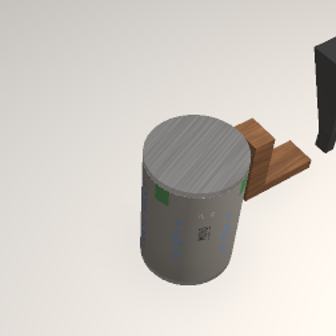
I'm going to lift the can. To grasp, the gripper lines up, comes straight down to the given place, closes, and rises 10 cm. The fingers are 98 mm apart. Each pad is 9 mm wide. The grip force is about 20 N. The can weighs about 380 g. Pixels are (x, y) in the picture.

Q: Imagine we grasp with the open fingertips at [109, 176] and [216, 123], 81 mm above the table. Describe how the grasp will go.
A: It slips out as the fingers close.
